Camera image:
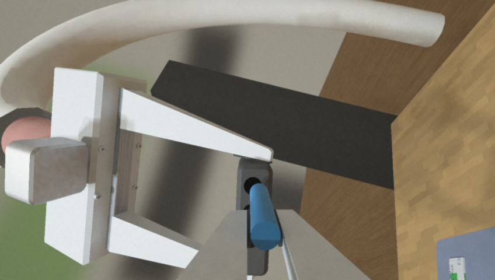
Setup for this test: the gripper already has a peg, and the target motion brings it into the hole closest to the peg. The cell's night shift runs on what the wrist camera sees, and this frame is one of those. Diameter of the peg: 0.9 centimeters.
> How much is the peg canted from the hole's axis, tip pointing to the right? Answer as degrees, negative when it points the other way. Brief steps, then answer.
Tip at (259, 192)
50 mm back along its center line: (264, 228)
If it were straight, that would be at (265, 231)
The difference has a component of 1.4 px to the left
At about 3.11 px/mm, that's 1.4 / 3.11 = 0.5 mm
Its tail end leans asin(0.5 / 50) = 1° that way, so its tip points to the right
Final answer: +1

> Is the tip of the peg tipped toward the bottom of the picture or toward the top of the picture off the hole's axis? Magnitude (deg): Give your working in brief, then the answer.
Tip at (259, 192)
50 mm back along its center line: (264, 228)
If it were straight, that would be at (265, 231)
The difference has a component of 3.4 px toward the top of the picture
At about 3.03 px/mm, that's 3.4 / 3.03 = 1.1 mm
Its tail end leans asin(1.1 / 50) = 1° that way, so its tip points toward the bottom of the picture
Final answer: 1° down

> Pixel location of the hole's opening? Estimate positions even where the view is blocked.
(252, 186)

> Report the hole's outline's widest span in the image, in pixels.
18

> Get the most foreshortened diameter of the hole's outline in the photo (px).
18

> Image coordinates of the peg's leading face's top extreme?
(259, 183)

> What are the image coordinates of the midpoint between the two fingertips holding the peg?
(261, 214)

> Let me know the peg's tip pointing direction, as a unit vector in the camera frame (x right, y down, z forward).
[0.00, -0.05, 1.00]

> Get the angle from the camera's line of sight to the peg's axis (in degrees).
13

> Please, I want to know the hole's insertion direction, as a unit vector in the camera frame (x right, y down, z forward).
[0.00, -0.07, 1.00]

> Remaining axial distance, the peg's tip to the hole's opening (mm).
Hard to tell when looking along the axis: about 0 to 13 mm. A look from the side would help.

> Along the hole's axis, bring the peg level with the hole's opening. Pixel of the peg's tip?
(258, 189)
